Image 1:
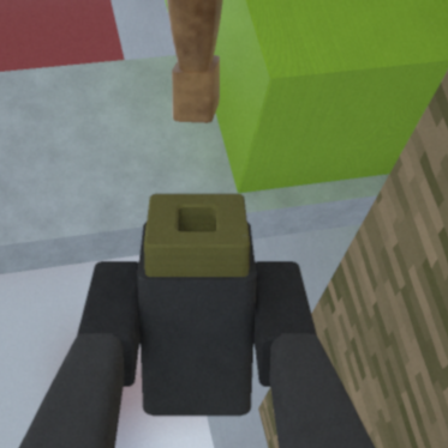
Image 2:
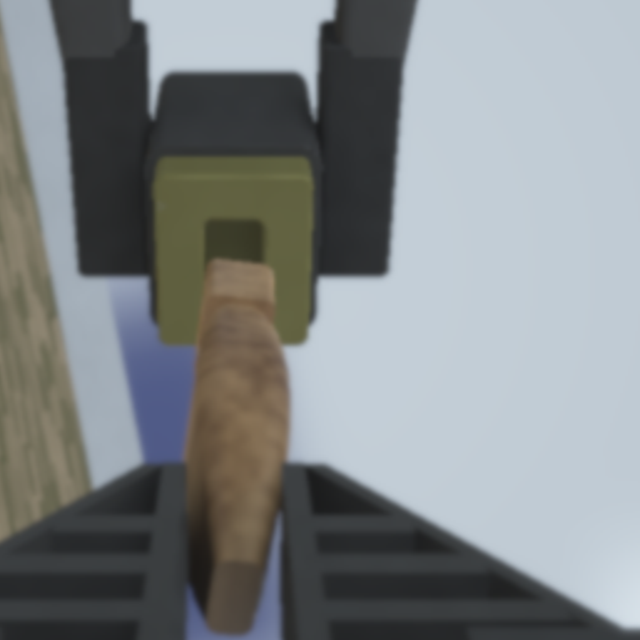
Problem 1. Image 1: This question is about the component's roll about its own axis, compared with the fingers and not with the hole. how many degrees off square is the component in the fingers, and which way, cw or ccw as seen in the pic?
8° cw

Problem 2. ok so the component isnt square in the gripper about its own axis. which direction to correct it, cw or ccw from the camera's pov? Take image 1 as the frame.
ccw

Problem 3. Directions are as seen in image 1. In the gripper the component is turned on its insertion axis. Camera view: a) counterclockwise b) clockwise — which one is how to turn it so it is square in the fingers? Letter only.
a

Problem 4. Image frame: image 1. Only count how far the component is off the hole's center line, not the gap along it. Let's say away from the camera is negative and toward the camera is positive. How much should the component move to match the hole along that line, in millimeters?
-6 mm

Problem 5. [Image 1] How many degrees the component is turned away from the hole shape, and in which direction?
8° clockwise
